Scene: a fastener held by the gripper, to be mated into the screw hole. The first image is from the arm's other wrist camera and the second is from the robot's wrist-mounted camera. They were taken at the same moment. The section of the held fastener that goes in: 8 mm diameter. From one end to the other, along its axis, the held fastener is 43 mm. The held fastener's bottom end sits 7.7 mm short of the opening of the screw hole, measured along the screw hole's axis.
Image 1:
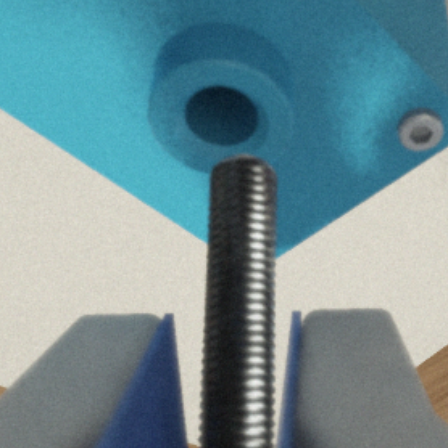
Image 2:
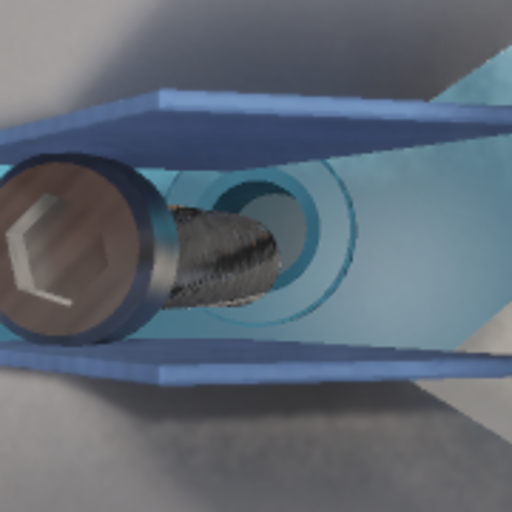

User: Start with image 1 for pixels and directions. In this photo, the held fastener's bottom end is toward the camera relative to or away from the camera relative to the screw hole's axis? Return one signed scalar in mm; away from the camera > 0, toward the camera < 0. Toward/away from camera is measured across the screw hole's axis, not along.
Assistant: 0.4
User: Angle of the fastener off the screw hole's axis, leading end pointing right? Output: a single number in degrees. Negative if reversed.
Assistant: -1.3
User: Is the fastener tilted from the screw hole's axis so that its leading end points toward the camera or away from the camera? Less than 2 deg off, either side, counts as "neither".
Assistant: Toward
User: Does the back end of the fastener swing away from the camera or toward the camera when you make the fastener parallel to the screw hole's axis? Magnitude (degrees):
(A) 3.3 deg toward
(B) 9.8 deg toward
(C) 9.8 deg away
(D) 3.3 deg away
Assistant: B
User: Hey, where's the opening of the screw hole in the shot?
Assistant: [221, 124]
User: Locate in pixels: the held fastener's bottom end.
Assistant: [243, 174]
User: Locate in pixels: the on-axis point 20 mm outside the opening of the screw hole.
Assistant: [212, 247]
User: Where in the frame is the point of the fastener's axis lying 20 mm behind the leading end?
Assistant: [239, 325]
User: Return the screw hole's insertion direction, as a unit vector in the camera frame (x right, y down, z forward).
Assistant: [-0.03, -0.85, 0.53]
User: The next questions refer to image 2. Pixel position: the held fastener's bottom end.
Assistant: [237, 260]
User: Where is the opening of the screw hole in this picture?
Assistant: [255, 229]
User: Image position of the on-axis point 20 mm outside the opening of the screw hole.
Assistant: [235, 221]
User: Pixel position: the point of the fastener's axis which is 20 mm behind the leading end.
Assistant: [167, 256]
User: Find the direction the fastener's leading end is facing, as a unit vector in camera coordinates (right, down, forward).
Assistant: [0.36, 0.00, 0.93]
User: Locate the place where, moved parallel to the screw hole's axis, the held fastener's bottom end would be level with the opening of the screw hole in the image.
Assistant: [244, 261]
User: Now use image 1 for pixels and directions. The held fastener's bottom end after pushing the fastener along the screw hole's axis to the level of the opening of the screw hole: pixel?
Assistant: [245, 129]
